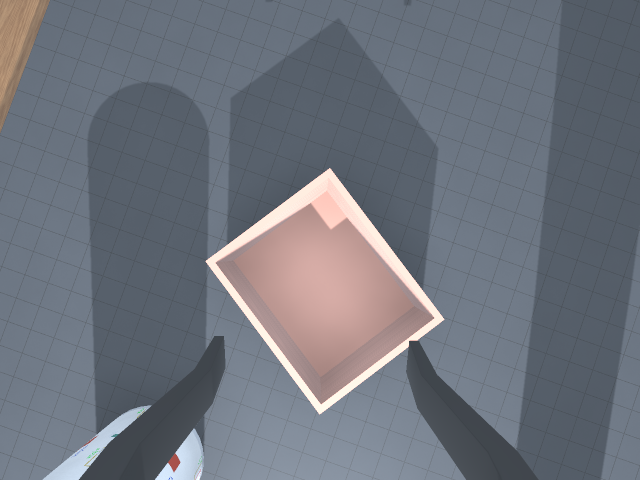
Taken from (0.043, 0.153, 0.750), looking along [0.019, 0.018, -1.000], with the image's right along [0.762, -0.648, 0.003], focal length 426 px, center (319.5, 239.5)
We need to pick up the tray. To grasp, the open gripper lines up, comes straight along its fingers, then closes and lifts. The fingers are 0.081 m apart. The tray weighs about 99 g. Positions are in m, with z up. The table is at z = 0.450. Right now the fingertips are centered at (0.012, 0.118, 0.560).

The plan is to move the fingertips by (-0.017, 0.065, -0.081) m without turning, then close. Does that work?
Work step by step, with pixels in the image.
Open fingertips: (166, 261) and (293, 264)
Their height above the table: 0.030 m
Way in: clear.
The fingers overlap it by 0.031 m from their tips.
Width at the pads: 0.017 m
Once gripped, the pads press on it about 15° from head-on.
Weight: about 99 g
Center of mass: (324, 285)
The pads can hold that.
Answer: Yes

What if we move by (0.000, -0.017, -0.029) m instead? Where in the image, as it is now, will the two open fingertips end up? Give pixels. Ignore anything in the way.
(259, 364) and (417, 368)

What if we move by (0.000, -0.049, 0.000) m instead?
(296, 437) and (480, 442)

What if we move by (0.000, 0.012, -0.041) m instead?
(227, 317) and (377, 320)

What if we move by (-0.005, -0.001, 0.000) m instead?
(217, 361) and (400, 366)
